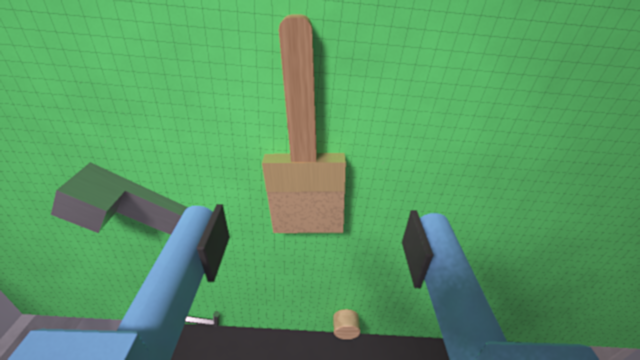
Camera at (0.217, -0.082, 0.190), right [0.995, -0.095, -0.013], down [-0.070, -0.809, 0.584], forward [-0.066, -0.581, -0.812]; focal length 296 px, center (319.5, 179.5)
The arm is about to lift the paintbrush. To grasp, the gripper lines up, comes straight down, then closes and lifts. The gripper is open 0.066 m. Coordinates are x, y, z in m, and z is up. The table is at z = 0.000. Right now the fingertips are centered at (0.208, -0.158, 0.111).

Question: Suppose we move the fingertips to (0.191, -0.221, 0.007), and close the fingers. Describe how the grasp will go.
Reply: It's held firmly, and lifts cleanly.
